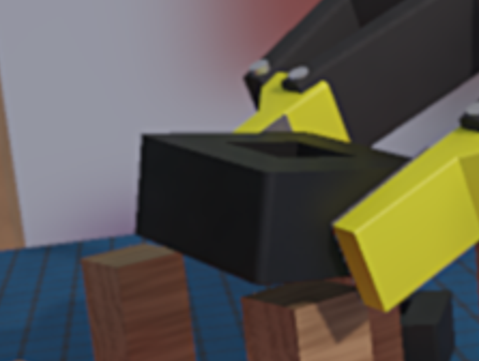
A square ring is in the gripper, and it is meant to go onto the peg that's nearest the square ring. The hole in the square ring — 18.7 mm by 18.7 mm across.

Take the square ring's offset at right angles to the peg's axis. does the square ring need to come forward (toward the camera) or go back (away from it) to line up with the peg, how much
forward, 2.7 mm
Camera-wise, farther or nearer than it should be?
Farther
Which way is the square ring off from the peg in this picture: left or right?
left
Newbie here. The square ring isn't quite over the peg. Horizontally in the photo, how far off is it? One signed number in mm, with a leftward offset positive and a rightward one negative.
+3.5 mm
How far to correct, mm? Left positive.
-3.5 mm
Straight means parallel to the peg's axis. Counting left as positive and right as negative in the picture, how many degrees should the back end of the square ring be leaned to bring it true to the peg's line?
11°
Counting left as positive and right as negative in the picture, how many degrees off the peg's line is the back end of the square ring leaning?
-11°
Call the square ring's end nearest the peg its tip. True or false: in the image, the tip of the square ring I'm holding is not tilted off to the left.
False
